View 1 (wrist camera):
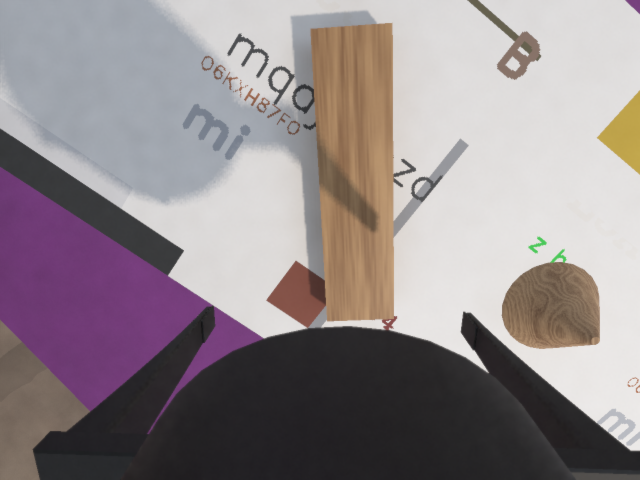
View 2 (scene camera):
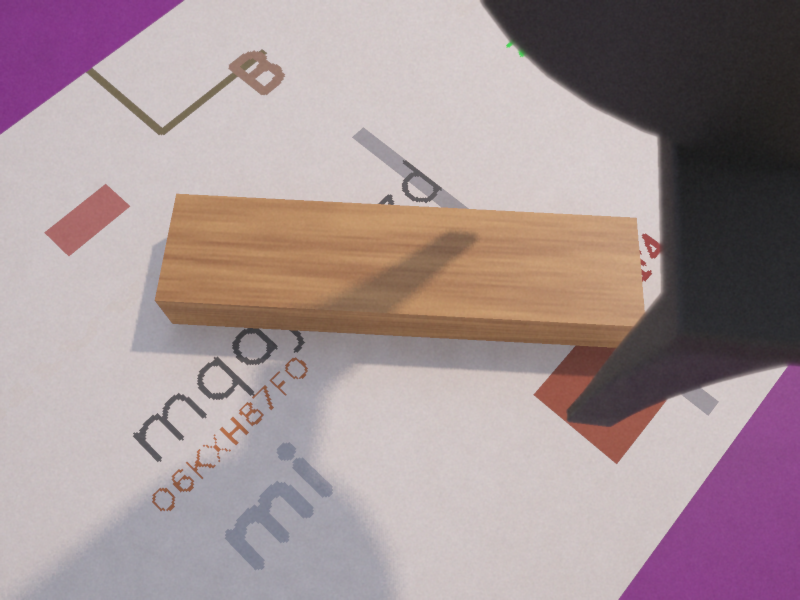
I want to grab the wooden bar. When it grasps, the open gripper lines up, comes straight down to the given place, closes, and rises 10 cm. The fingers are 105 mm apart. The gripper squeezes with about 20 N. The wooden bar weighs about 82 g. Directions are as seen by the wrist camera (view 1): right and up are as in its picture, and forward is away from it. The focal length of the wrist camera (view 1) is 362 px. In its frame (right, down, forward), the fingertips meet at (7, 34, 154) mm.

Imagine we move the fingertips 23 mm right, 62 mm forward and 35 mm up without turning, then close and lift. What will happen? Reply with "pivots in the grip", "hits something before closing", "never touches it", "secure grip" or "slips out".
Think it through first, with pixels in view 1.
Open fingertips: (283, 235) and (460, 239)
Their height above the table: 12 mm
Way in: clear.
The fingers overlap it by 9 mm from their tips.
Width at the pads: 41 mm
Once gripped, the pads press on it about 5° from head-on.
Weight: about 82 g
Center of mass: (355, 186), 30 mm horizontally from the middle of where it's gripped
The pads can hold that.
Answer: secure grip

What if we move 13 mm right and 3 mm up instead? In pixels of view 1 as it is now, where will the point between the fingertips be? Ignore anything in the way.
(367, 310)

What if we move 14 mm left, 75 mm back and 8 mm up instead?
(288, 356)

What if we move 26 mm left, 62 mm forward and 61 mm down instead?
(289, 398)
